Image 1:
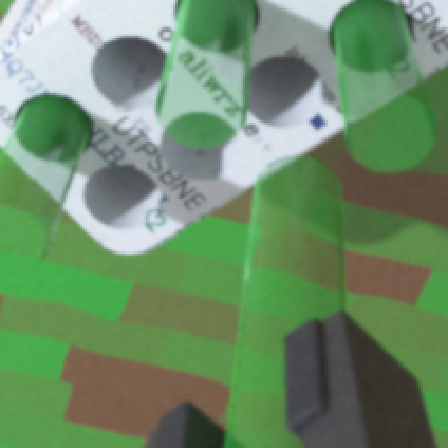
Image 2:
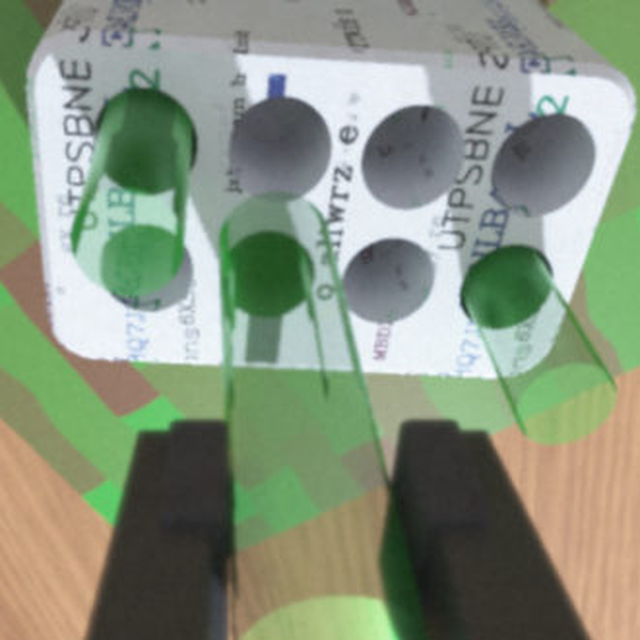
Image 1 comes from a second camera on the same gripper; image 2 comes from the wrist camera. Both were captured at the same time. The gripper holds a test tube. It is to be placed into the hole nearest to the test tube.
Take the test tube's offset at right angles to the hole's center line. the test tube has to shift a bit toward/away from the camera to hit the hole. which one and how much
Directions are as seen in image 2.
away, 1.4 mm
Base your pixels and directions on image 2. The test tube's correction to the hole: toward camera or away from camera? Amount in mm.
Away from camera, 1.4 mm.
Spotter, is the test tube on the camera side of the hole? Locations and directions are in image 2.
Yes
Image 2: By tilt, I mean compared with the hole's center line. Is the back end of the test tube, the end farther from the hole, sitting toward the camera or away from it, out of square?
Away from it
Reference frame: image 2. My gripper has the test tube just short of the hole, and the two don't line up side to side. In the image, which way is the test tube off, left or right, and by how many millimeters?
Left, 2.8 mm
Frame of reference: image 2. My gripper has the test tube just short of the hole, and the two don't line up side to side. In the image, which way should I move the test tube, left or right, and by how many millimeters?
Right, 2.8 mm
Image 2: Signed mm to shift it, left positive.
-2.8 mm
